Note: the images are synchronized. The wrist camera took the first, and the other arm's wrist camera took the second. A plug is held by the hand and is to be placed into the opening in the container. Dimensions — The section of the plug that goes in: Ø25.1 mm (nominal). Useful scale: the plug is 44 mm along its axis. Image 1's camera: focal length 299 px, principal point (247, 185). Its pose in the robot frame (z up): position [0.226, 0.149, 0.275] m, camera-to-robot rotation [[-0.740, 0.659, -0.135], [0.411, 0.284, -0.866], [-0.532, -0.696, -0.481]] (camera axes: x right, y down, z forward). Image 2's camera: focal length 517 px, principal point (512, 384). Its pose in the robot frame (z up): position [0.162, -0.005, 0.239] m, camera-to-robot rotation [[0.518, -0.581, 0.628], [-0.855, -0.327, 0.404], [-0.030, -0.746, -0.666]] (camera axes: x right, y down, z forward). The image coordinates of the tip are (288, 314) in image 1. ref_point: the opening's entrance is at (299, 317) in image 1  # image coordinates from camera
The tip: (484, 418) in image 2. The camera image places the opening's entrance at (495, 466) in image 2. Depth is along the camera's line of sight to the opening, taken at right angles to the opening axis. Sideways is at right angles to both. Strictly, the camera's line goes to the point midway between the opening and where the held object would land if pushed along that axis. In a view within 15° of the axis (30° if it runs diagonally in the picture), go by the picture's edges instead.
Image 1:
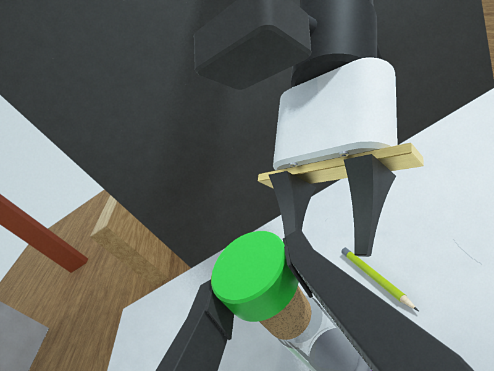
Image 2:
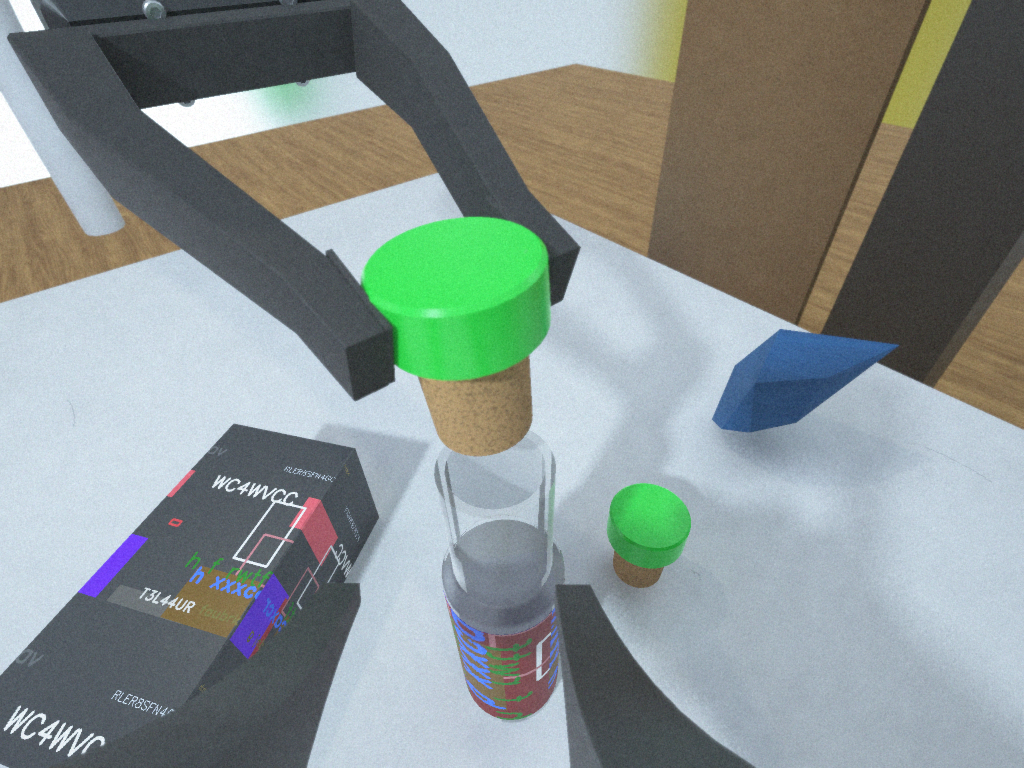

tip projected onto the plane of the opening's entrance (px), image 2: (487, 453)
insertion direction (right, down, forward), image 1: [0.53, 0.70, 0.48]
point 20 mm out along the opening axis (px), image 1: (281, 298)
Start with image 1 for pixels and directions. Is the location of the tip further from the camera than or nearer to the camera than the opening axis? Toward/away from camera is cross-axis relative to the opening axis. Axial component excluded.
nearer
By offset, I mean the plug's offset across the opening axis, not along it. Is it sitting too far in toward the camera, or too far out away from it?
Too far in toward the camera
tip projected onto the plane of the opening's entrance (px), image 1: (300, 327)
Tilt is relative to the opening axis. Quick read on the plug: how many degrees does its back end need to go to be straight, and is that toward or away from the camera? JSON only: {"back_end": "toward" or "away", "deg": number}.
{"back_end": "away", "deg": 3}
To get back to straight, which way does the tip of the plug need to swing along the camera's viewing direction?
Toward the camera
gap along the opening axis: 13 mm
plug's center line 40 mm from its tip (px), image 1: (250, 267)
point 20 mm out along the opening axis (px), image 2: (490, 410)
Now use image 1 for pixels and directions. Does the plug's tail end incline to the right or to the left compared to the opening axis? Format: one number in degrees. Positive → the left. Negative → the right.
-3
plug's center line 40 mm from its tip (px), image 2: (456, 274)
